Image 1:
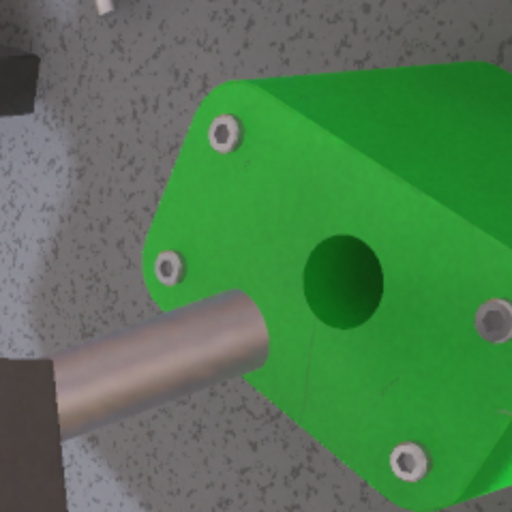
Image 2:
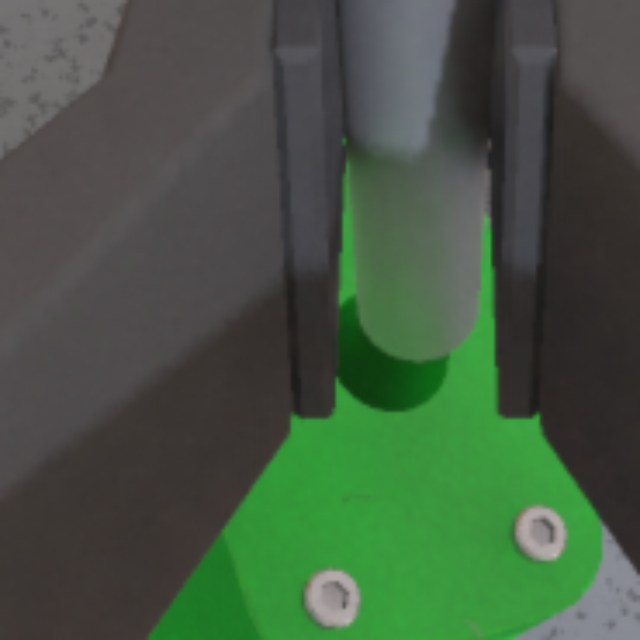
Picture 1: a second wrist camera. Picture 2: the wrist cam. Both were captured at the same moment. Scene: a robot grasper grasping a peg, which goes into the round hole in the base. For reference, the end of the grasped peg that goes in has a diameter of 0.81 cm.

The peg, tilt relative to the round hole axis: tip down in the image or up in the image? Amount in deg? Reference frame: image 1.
up, 8°
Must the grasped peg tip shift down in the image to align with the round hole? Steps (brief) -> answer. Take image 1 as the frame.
Tip at (243, 329), round hole at (342, 282)
Gap along the axis ≈ 13.1 mm
Pushed straight in, it lands at (334, 309)
Its miss has a component of 25.4 px down in the image
Scale that way ≈ 10.15 px/mm
Offset = 25.4 / 10.15 = 2.5 mm
Answer: no
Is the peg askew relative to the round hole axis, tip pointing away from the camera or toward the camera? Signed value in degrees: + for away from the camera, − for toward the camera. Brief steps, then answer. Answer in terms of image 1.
If it were straight, the peg would be seen about 42° from end-on
It's seen about 61° from end-on
Its back end leans 61 - 42 = 19° away from the camera, so its tip points toward the camera
Answer: -19
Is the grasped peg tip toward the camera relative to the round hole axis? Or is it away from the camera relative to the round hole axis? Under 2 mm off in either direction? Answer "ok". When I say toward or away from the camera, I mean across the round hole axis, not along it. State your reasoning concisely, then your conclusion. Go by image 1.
Image 1: tip at (243, 329), round hole at (342, 282)
Image 2: tip at (418, 303), round hole at (388, 349)
Let g be the gap along the axis, d the offset away from image 1's camera, and s the offset downward in image 1
s ≈ 2.5 mm
In image 1 it looks 9.2 mm out along the axis: 0.62 g + 0.79 d - 0.01 s = 9.2
In image 2 it looks -0.7 mm across the axis (right is positive): -0.97 d + 0.25 s = -0.7
Solving: g = 13.1 mm, d = 1.4 mm
Answer: ok
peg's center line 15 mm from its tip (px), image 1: (102, 380)
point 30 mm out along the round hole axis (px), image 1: (116, 327)
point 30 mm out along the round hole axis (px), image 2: (549, 186)
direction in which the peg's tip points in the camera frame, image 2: [0.00, 0.49, 0.87]
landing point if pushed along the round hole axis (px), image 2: (356, 366)
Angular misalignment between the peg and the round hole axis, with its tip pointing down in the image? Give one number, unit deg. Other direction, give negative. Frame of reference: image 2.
1
